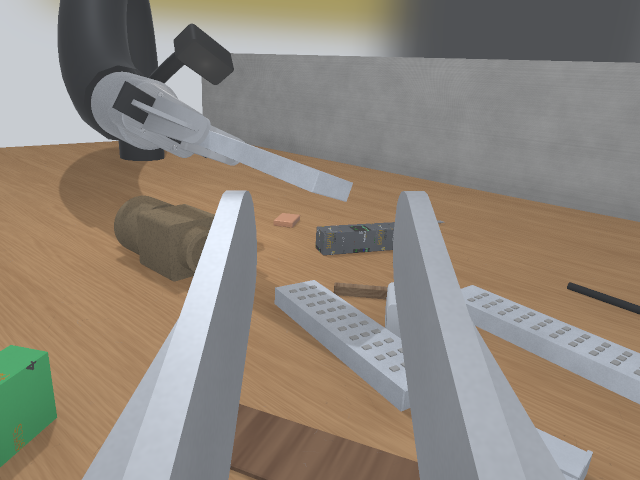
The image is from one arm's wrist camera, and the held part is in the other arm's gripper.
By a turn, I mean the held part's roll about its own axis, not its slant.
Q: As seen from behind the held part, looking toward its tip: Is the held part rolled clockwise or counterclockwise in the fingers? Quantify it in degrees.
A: clockwise, 11°

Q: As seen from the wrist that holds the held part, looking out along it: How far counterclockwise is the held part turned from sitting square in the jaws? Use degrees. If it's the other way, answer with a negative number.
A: -11

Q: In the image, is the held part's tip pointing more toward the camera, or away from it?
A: toward

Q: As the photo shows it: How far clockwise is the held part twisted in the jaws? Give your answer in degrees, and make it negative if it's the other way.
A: -11
